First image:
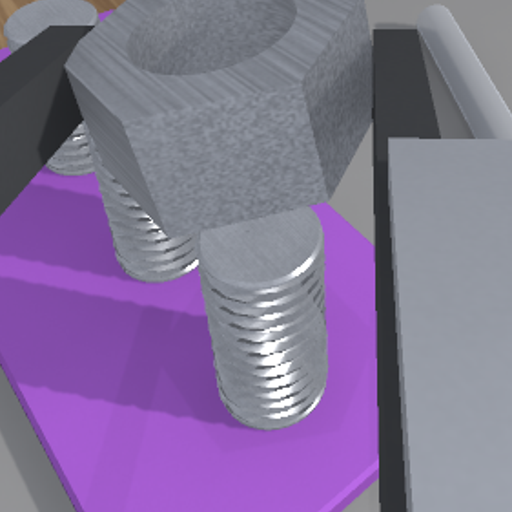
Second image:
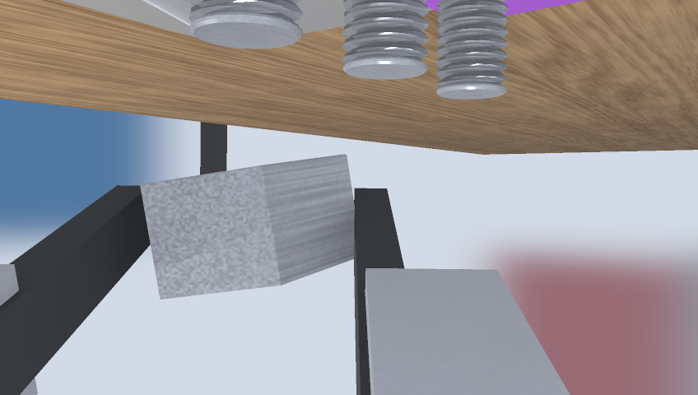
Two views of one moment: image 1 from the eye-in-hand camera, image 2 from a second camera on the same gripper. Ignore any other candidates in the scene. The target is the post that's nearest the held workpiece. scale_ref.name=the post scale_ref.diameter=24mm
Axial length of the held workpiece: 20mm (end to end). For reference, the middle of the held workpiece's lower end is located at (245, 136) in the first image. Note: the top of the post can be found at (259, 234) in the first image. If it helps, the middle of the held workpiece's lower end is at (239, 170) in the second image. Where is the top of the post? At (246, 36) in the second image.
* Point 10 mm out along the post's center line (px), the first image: (256, 194)
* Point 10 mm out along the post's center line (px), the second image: (246, 84)
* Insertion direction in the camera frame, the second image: [0.01, -1.00, -0.02]
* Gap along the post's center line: 28 mm
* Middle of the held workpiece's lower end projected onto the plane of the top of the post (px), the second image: (240, 29)
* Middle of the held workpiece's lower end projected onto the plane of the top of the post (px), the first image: (257, 257)

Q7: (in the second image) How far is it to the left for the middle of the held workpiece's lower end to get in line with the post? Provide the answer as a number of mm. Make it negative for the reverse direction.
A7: -1

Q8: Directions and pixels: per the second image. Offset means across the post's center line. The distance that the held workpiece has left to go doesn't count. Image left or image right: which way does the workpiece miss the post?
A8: Image left

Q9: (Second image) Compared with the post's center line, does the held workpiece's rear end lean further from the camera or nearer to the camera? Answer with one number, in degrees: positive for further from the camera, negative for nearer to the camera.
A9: 0

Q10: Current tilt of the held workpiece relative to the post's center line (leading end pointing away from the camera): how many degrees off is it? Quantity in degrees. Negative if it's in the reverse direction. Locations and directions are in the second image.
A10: 0

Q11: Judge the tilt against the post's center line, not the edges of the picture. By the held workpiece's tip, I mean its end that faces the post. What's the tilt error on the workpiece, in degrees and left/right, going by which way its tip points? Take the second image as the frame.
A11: 10° left

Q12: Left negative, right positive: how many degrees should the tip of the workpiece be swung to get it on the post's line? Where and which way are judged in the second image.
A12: 10°

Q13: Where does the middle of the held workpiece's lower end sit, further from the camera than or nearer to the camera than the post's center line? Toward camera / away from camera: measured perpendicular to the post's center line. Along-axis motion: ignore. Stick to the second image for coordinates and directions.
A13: Nearer
